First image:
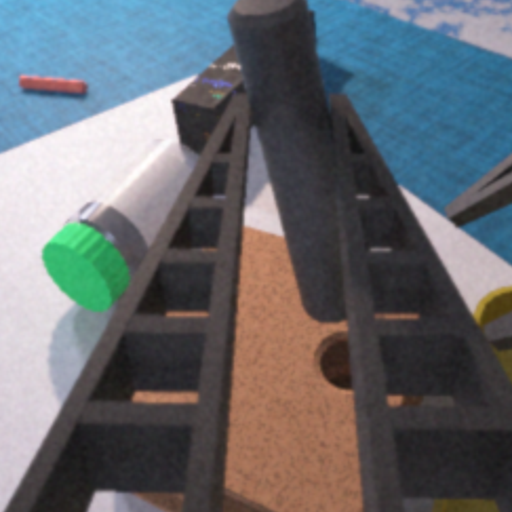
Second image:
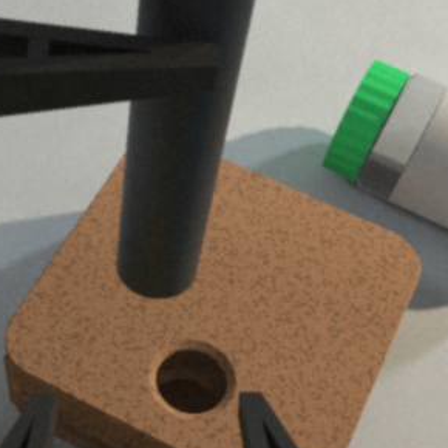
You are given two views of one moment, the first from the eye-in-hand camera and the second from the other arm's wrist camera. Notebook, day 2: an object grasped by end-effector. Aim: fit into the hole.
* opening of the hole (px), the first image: (348, 360)
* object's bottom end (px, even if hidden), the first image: (333, 301)
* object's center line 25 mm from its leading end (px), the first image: (318, 234)
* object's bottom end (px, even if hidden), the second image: (155, 272)
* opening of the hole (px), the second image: (192, 378)
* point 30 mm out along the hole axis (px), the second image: (209, 322)
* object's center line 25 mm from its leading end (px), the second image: (168, 189)
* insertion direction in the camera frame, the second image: [-0.05, 0.47, 0.88]
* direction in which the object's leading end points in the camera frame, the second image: [-0.05, 0.56, 0.83]
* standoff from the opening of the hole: 44 mm
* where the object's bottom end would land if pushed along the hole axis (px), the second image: (140, 362)
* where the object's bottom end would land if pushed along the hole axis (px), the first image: (340, 401)

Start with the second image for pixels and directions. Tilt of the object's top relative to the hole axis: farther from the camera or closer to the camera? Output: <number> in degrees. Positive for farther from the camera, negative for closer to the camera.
6

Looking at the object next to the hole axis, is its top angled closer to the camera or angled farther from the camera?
farther

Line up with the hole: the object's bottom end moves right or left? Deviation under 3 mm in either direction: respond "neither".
right

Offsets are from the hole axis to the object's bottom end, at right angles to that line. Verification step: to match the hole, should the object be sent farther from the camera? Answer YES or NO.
NO
